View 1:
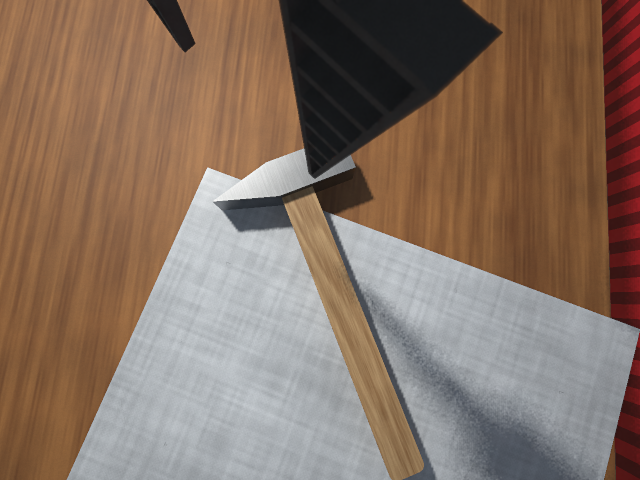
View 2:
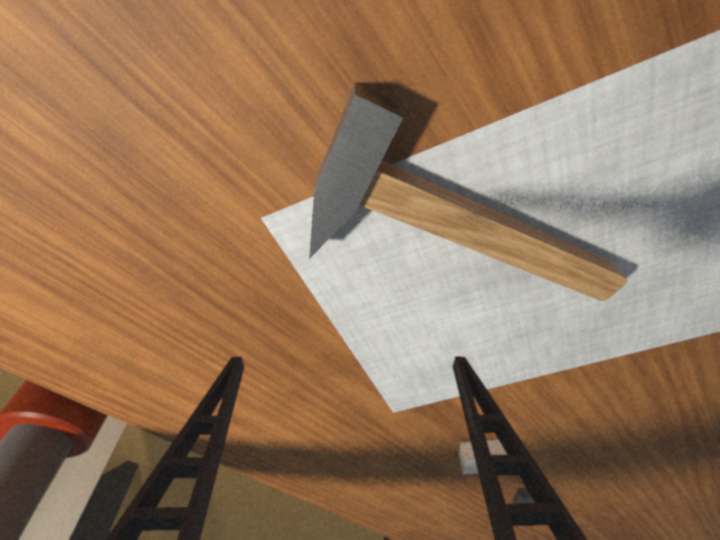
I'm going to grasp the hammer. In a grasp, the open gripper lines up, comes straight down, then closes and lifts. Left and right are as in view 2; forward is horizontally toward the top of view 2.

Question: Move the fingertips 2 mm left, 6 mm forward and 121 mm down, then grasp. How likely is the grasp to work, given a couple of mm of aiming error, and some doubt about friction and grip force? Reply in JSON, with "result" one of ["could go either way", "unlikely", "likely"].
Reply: {"result": "could go either way"}
